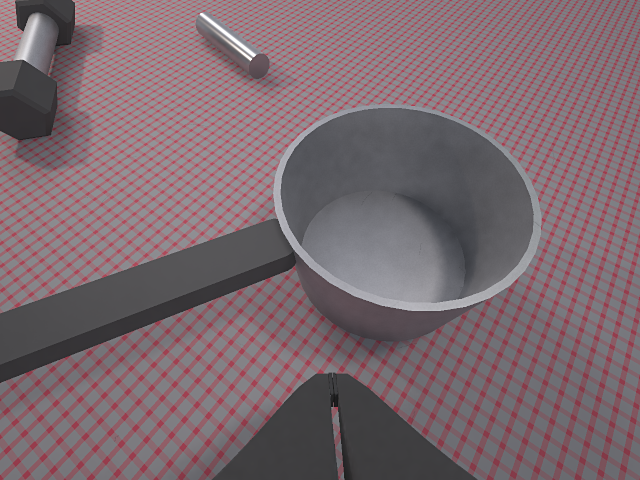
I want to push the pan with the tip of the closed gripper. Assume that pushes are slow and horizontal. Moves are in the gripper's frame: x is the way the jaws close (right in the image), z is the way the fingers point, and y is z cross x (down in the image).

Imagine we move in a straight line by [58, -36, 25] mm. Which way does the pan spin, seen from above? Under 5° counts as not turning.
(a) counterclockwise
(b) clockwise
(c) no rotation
a

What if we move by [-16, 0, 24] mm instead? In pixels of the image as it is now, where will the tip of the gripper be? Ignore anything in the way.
[294, 354]

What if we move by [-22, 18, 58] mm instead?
[287, 364]

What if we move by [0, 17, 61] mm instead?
[327, 360]

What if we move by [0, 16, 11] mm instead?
[330, 404]

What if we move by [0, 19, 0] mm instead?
[331, 427]

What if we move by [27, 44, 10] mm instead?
[395, 473]
